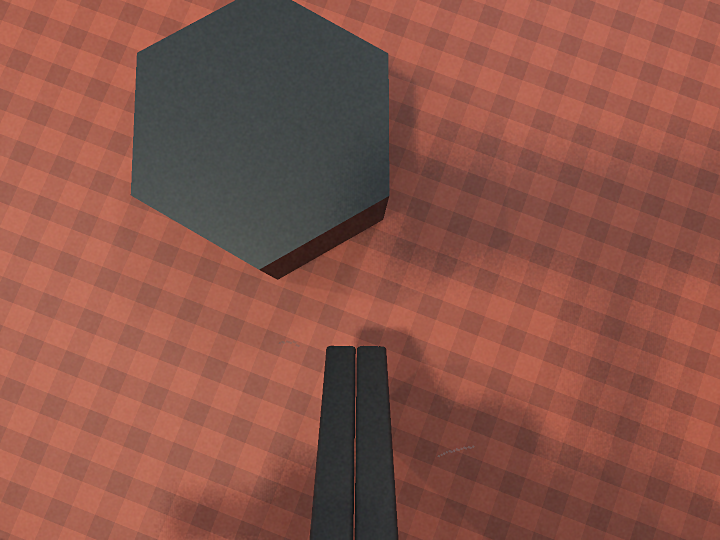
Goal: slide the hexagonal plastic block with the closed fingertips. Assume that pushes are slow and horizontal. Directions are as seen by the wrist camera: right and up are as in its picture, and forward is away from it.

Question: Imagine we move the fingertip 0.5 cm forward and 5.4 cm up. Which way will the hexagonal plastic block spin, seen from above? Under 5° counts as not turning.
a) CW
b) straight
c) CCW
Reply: c

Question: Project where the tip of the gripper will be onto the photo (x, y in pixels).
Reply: (358, 121)

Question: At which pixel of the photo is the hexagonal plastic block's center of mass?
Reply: (271, 144)
